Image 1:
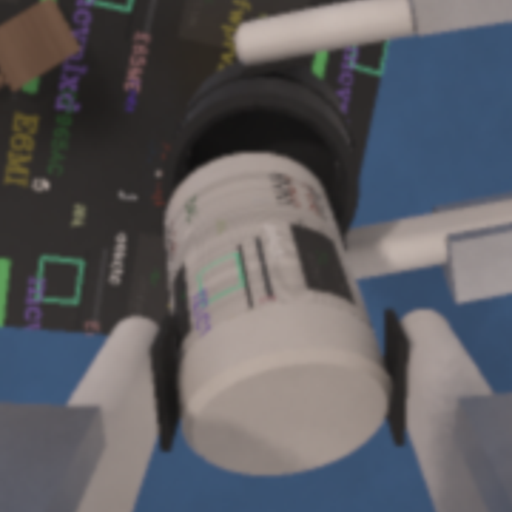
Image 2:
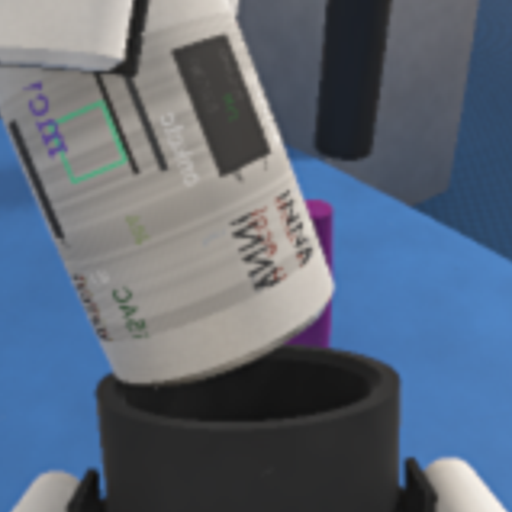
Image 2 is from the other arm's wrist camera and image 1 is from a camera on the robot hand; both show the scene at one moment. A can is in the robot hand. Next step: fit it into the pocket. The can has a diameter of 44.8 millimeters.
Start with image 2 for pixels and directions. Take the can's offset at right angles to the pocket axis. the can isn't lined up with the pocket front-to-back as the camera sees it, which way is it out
back, away from the camera

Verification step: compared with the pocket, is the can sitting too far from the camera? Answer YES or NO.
YES

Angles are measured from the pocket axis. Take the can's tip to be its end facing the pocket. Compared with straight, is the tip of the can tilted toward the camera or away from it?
The tip is tilted 5.8° away from the camera.

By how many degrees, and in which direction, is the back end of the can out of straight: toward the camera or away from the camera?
5.8°, toward the camera

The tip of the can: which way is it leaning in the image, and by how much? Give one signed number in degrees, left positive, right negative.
-19.2°

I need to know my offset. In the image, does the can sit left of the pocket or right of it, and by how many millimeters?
Left of it, 3.9 mm

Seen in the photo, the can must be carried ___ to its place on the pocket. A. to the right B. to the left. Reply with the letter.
A

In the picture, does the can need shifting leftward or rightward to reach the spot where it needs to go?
It needs shifting rightward.
